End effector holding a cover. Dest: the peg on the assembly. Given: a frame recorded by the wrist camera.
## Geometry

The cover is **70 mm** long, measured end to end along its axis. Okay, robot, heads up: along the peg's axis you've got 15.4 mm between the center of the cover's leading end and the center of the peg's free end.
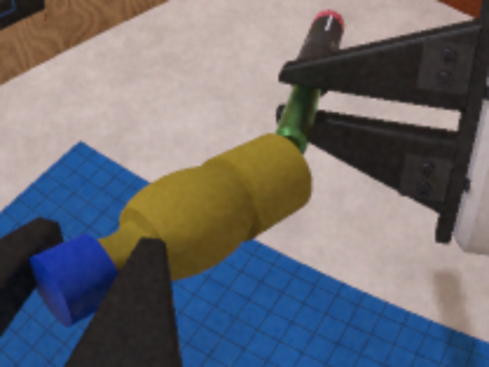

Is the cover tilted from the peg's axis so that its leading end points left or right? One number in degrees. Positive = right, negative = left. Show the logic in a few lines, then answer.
Leading end at [280, 172]
50 mm back along its center line: [127, 253]
If it were straight, that would be at [239, 301]
The difference has a component of 127.2 px left
At about 5.04 px/mm, that's 127.2 / 5.04 = 25.2 mm
Its rear end leans asin(25.2 / 50) = 30° that way, so its leading end points right
Answer: 30
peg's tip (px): [289, 146]
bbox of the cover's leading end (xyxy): [249, 133, 313, 210]
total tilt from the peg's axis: 31°
